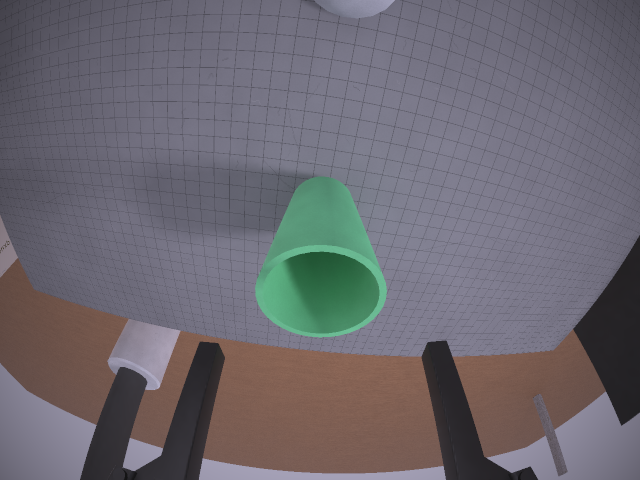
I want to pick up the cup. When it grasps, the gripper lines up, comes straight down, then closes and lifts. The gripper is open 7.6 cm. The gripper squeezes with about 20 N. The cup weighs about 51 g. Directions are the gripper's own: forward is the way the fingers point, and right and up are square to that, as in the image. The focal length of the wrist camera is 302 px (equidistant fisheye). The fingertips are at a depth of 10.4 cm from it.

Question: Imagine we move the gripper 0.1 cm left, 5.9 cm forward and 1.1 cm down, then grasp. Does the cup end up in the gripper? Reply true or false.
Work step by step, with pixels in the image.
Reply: Open fingertips: (252, 270) and (393, 269)
Their height above the table: 7.3 cm
Way in: clear.
The fingers overlap it by 2.0 cm from their tips.
Width at the pads: 6.2 cm
Once gripped, the pads press on it head-on.
Weight: about 51 g
Center of mass: (321, 240), 0.2 cm horizontally from the middle of where it's gripped
The pads can hold that.
Answer: true
